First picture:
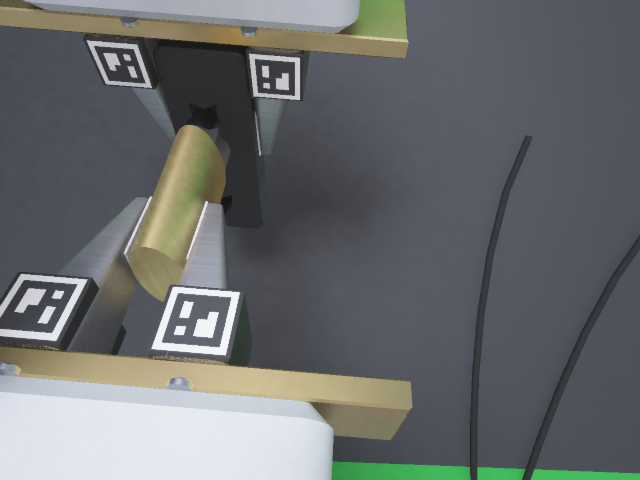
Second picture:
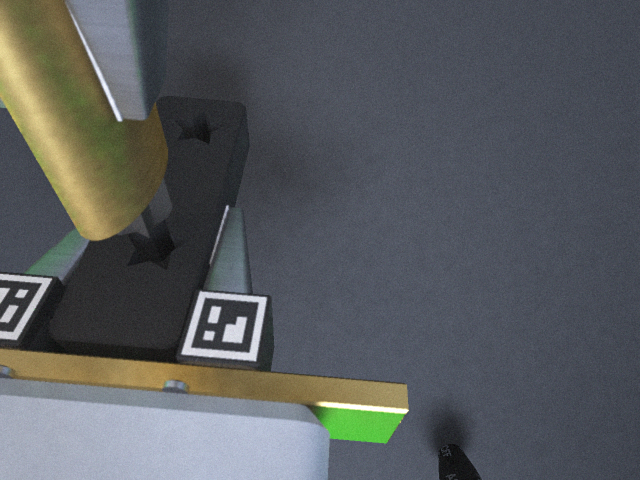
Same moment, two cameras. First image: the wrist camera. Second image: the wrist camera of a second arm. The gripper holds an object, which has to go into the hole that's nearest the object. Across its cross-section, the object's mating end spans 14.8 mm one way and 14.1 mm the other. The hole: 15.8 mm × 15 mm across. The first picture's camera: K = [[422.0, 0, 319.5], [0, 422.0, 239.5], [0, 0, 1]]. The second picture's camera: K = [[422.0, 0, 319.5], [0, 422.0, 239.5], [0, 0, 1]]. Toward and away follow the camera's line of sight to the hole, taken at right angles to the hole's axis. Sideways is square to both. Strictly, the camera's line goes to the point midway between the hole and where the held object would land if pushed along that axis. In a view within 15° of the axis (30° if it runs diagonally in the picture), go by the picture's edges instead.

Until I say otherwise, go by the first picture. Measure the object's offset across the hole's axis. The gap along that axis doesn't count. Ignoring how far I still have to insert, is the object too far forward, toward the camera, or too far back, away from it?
It's too far back.
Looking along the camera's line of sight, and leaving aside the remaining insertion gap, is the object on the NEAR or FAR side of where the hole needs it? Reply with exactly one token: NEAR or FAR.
FAR
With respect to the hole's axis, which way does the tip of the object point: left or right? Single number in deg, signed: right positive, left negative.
-1
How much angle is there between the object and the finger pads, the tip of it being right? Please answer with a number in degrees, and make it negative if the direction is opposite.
0
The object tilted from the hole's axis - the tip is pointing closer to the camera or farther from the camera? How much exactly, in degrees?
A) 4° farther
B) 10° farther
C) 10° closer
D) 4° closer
D
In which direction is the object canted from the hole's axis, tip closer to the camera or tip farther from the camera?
closer
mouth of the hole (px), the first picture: [205, 119]
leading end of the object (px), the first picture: [210, 137]
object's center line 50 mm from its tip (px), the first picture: [171, 259]
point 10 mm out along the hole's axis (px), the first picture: [198, 137]
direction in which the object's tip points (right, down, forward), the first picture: [0.08, -0.83, 0.56]
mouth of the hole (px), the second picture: [155, 245]
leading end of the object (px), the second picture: [141, 221]
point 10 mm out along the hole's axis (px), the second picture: [143, 220]
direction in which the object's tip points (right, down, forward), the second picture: [-0.06, 0.64, 0.77]
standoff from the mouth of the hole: 6 mm
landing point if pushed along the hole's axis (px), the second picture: [148, 235]
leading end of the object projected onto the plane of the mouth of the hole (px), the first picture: [214, 127]
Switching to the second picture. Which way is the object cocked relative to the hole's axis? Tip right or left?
left
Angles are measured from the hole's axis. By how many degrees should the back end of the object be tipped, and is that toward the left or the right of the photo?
3°, toward the left.
